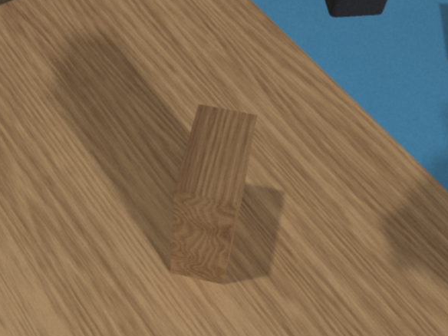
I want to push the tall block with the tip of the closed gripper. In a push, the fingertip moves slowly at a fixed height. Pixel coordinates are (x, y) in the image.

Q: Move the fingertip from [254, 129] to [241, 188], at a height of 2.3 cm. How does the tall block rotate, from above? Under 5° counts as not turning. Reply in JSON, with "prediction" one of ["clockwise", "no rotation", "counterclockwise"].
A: {"prediction": "clockwise"}
